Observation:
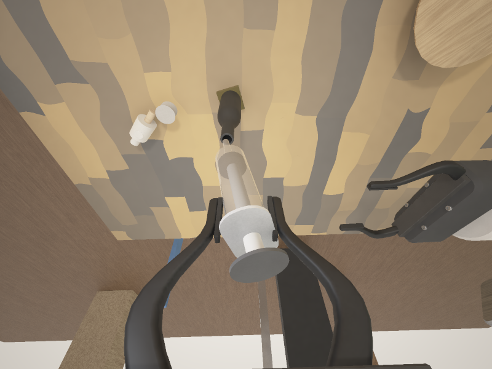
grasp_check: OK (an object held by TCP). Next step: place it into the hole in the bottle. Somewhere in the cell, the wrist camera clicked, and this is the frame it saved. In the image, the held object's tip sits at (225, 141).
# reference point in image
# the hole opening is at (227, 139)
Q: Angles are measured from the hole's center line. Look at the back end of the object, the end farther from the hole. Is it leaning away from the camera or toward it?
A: Toward it

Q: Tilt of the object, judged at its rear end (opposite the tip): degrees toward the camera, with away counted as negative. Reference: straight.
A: 2.2°

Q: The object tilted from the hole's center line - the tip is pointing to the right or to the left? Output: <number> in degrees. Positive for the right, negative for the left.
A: -10.5

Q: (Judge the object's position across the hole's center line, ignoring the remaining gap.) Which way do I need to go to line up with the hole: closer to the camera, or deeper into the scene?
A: Deeper into the scene.

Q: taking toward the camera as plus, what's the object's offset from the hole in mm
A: +6.0 mm

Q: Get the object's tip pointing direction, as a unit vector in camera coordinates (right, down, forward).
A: [-0.21, -0.64, 0.74]

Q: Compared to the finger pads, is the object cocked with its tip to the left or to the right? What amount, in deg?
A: left, 10.7°

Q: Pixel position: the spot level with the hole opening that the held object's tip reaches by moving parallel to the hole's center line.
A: (226, 133)

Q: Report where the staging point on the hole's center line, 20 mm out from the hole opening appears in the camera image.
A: (225, 151)

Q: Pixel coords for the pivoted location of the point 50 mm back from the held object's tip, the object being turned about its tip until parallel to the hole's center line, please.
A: (221, 181)

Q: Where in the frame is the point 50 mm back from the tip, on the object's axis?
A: (236, 179)
